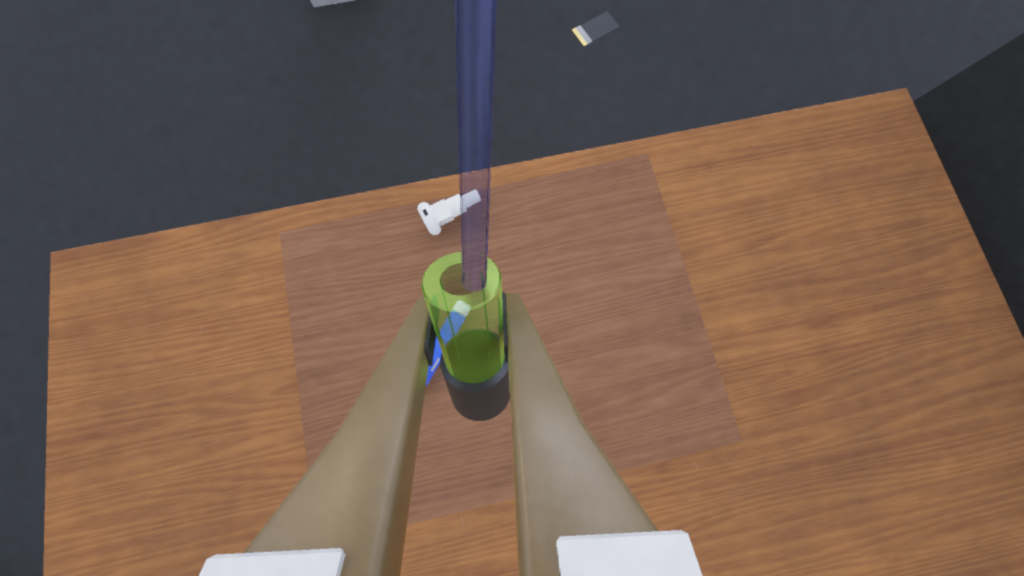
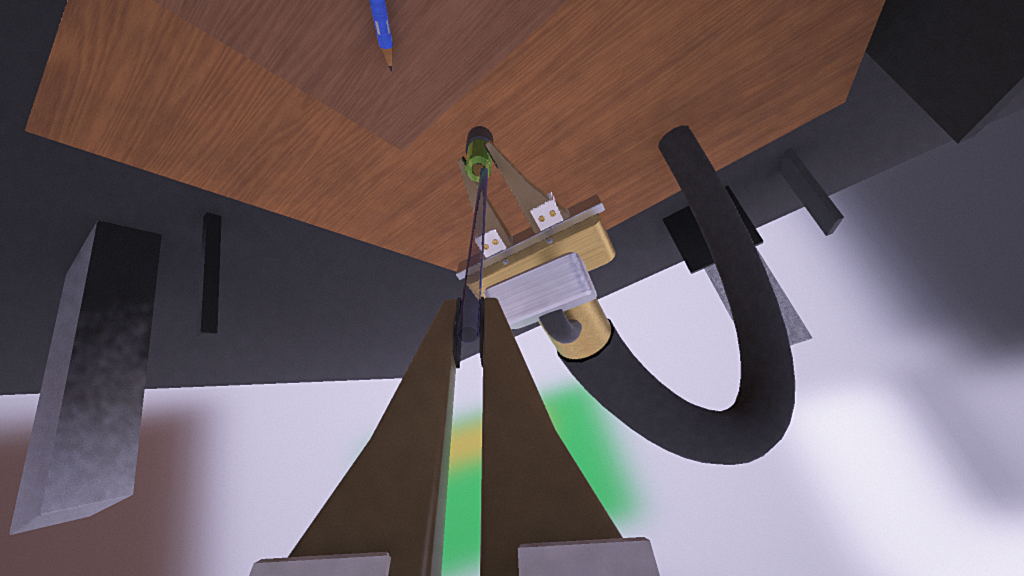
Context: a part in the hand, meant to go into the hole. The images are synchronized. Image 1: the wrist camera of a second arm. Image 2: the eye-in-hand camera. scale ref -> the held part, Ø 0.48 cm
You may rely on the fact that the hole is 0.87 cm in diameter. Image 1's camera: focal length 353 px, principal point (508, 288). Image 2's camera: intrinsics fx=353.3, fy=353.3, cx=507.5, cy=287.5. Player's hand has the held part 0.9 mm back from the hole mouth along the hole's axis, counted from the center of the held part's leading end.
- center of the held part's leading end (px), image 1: (474, 283)
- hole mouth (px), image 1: (461, 278)
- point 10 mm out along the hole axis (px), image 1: (454, 241)
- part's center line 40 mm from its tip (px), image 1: (475, 27)
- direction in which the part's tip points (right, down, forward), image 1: [-0.07, 0.76, 0.65]
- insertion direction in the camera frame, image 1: [0.01, 0.64, 0.77]
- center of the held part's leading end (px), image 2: (484, 171)
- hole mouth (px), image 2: (478, 169)
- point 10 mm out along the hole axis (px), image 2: (478, 176)
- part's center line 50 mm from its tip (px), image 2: (482, 193)
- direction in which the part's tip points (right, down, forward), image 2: [-0.04, -0.50, 0.86]
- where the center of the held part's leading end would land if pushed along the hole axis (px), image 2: (484, 170)
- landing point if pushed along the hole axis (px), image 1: (474, 286)
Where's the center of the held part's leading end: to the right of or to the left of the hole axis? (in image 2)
right
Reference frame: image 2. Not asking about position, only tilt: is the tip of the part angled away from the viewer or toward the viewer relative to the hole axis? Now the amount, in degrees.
away, 11°
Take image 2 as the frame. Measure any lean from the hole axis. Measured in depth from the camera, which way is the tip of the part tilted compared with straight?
Away from the camera
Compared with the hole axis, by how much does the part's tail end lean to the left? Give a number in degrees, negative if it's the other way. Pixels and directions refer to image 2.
1
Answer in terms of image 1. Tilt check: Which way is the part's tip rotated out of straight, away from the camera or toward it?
The tip is rotated 9° toward the camera.
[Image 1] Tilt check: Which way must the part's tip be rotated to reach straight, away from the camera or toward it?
The tip must be rotated 9° away from the camera.
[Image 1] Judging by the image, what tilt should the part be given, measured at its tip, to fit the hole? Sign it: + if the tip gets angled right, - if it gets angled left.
6°
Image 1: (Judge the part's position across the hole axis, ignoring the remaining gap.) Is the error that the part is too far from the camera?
No
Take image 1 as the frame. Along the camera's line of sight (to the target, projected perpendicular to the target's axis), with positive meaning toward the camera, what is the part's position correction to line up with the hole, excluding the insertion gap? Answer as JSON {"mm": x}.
{"mm": -3}
